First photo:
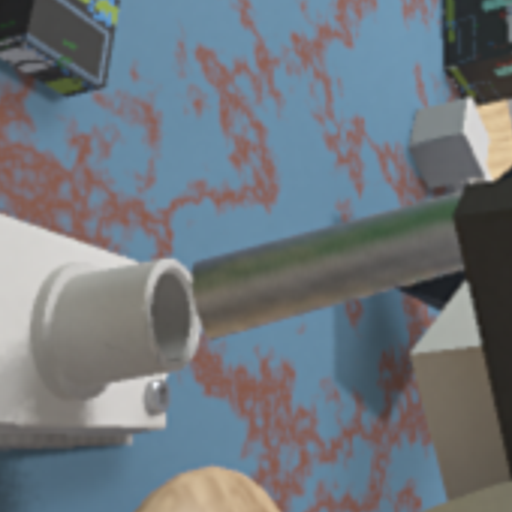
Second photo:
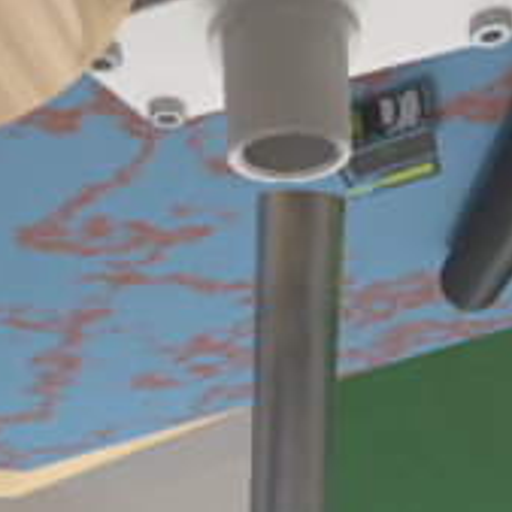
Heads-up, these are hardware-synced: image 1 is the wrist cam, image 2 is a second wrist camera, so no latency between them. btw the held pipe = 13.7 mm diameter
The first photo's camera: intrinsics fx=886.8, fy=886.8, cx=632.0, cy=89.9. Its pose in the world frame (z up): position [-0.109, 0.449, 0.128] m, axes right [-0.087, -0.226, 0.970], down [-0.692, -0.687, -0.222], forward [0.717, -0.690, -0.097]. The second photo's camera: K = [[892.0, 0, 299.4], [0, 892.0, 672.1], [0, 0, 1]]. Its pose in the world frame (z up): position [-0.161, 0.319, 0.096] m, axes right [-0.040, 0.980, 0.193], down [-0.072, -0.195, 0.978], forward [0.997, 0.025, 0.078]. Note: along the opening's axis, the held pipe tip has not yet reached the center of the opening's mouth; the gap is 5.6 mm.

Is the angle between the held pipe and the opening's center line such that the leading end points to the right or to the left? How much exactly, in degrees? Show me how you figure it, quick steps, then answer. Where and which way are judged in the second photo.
Leading end at [301, 198]
30 mm back along its center line: [293, 401]
If it were straight, that would be at [310, 399]
The difference has a component of 16.5 px to the left
At about 6.19 px/mm, that's 16.5 / 6.19 = 2.7 mm
Its tail end leans asin(2.7 / 30) = 5° that way, so its leading end points to the right
Answer: Right, 5°
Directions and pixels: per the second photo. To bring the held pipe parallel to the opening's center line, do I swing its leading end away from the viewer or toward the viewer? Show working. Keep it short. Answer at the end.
If it were straight, the held pipe would be seen about 70° from end-on
It's seen about 81° from end-on
Its tail end leans 81 - 70 = 11° away from the viewer, so its leading end points toward the viewer
Answer: Away
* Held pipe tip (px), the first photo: [205, 300]
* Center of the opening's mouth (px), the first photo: [175, 313]
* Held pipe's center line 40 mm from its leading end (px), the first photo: [439, 236]
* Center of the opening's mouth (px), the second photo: [289, 158]
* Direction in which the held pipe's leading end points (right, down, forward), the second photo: [0.04, -0.95, -0.32]
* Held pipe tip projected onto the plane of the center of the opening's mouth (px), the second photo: [299, 159]
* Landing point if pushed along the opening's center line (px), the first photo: [172, 306]
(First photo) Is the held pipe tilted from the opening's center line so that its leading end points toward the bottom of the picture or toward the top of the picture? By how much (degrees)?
Down, 6°
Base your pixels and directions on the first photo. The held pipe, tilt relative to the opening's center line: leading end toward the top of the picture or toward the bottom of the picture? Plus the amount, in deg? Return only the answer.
Down, 6°
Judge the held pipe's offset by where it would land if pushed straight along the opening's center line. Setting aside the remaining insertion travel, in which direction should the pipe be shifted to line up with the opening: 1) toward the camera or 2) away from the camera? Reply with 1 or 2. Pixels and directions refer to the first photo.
2
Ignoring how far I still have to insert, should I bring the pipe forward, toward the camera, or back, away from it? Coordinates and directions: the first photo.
I should bring it back.
